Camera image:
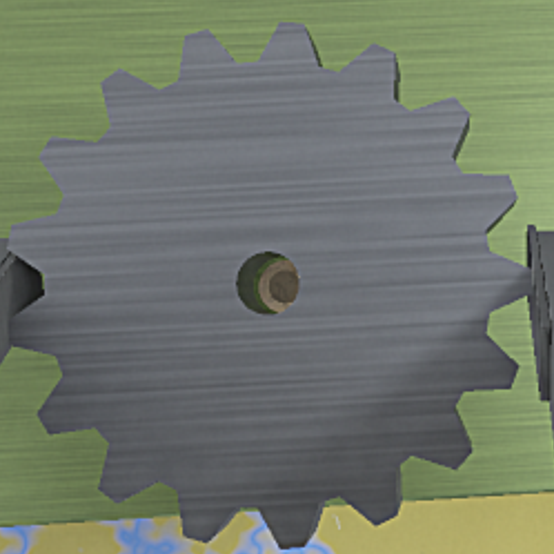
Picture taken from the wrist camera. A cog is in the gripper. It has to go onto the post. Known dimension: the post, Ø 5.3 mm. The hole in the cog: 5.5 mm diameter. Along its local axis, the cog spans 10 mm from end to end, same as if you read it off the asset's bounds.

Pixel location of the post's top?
(285, 286)

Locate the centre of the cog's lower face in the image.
(282, 286)

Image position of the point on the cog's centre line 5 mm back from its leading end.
(275, 284)

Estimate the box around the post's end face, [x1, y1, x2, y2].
[268, 270, 301, 303]

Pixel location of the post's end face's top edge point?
(285, 270)

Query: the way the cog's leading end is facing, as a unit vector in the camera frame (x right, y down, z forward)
[0.01, 0.05, 1.00]

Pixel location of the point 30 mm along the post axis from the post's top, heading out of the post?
(264, 282)

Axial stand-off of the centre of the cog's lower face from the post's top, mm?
Hard to tell from nearly end-on: probably 3 to 17 mm. A look from the side would settle it.

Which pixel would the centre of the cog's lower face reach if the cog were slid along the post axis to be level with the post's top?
(286, 287)

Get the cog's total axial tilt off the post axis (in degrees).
5
